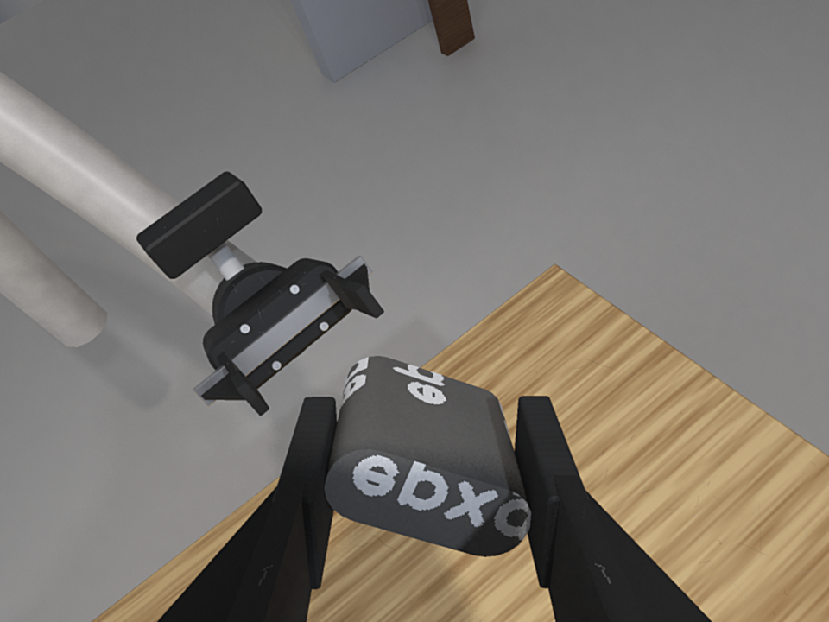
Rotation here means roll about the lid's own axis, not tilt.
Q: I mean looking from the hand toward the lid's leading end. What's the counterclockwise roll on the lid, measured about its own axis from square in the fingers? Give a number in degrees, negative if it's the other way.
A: -20.6

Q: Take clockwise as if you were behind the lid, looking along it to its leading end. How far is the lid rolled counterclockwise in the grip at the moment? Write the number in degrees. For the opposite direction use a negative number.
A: -20.6
